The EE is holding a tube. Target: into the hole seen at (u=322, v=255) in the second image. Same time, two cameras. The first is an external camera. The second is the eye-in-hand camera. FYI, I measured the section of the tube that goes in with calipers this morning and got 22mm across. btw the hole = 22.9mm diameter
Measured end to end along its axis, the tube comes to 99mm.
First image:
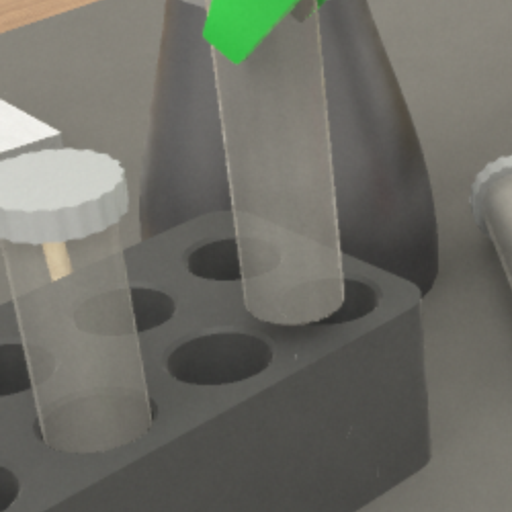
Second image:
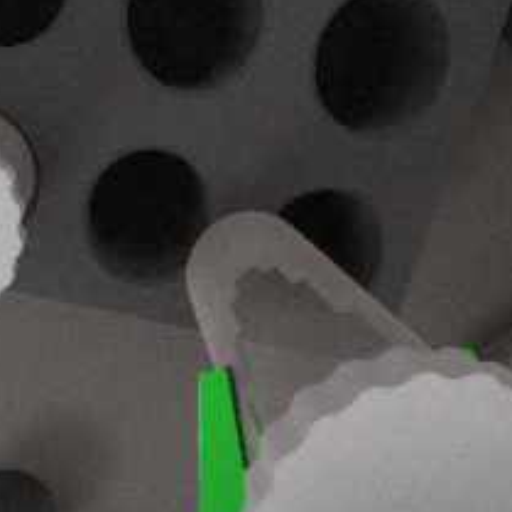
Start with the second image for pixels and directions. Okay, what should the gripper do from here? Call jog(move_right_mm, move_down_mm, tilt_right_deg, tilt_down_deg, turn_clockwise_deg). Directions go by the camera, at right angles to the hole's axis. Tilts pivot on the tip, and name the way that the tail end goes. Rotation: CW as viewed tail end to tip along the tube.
jog(14.8, -2.0, 0, 0, 0)
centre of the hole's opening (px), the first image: (328, 297)
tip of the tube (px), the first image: (295, 303)
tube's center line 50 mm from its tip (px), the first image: (272, 95)
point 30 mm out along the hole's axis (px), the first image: (316, 181)
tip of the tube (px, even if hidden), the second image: (246, 273)
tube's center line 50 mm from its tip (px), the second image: (301, 355)
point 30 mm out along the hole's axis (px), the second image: (364, 293)
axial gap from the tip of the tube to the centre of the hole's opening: 7 mm
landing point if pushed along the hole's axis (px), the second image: (241, 266)
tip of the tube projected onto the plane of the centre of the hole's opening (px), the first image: (298, 328)
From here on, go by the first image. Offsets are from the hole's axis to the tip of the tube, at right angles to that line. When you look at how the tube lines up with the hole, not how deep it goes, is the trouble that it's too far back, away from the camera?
No
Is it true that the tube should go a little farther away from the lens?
Yes
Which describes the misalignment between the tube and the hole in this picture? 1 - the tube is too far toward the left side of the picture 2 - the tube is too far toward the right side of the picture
1
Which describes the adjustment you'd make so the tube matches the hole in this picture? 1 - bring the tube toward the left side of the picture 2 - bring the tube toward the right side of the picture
2
